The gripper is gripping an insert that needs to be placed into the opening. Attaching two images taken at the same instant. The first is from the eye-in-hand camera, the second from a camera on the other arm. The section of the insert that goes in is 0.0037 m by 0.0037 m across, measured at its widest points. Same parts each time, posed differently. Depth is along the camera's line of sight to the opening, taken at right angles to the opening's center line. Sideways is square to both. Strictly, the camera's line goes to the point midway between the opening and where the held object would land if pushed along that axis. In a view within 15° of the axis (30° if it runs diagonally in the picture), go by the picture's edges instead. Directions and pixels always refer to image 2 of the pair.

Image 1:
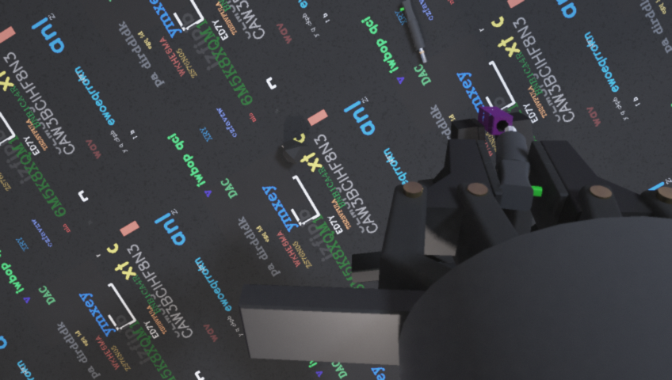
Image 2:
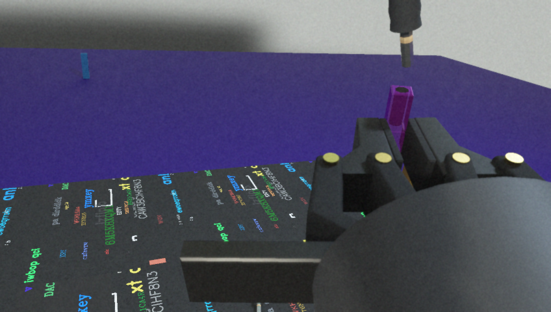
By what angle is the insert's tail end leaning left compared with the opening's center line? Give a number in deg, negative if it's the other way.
13
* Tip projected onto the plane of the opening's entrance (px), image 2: (402, 89)
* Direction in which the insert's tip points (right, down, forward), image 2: [0.27, 0.75, 0.61]

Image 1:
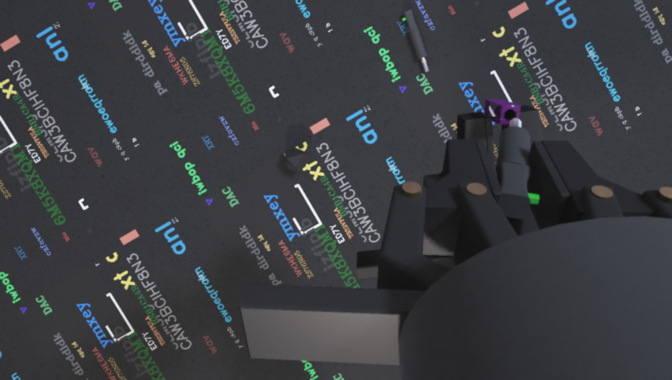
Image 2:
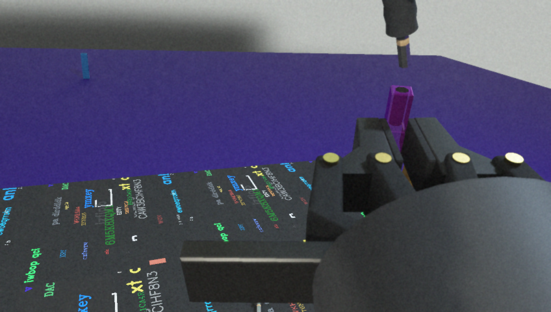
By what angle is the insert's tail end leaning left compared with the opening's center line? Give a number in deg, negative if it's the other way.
13
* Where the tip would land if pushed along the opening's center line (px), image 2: (399, 91)
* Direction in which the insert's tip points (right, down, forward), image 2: [0.32, 0.65, 0.69]
